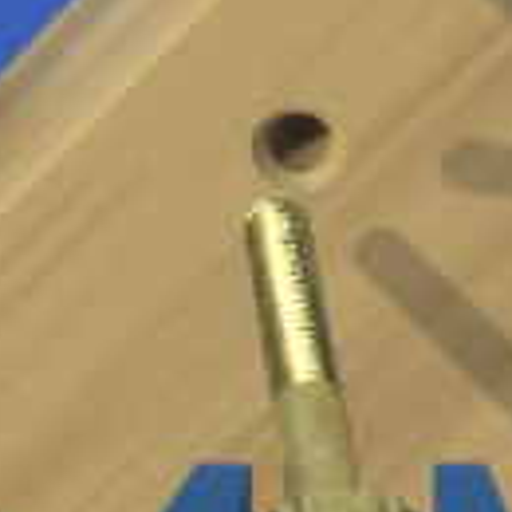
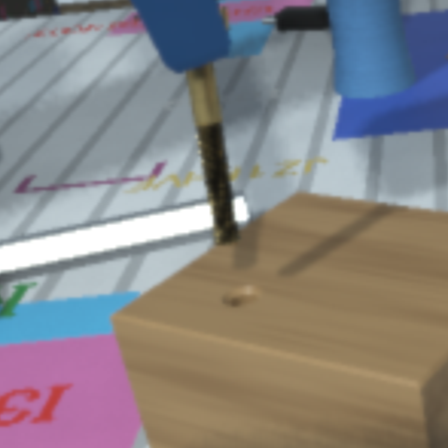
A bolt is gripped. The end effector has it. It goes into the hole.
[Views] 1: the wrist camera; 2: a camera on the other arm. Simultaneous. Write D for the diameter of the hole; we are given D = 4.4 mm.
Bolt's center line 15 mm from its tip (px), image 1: (304, 380)
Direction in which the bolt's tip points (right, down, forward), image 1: [-0.17, -0.53, 0.83]
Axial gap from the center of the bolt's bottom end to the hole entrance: 9 mm
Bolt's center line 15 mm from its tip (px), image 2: (211, 138)
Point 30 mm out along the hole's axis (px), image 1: (265, 436)
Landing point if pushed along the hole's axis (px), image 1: (286, 146)
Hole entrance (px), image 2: (242, 295)
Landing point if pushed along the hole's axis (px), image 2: (240, 298)
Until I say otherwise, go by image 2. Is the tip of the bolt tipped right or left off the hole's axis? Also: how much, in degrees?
4 degrees left
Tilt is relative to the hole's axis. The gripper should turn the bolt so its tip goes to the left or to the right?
So the tip goes to the right.
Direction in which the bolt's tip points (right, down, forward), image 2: [0.08, 0.94, 0.33]
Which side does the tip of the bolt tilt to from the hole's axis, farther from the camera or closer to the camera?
Closer
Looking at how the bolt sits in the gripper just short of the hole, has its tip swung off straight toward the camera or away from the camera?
Its tip has swung 9° toward the camera.
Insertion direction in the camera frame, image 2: [0.09, 0.87, 0.49]
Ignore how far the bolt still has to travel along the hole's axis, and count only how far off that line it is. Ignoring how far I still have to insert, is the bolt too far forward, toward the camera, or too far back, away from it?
It's too far forward.
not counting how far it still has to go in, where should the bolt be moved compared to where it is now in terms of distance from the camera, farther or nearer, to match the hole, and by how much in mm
farther, 1 mm
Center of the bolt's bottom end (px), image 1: (276, 224)
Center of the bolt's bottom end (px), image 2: (227, 242)
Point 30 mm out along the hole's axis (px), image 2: (197, 102)
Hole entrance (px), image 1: (300, 150)
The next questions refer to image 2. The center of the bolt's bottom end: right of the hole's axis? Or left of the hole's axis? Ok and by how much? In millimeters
0 mm
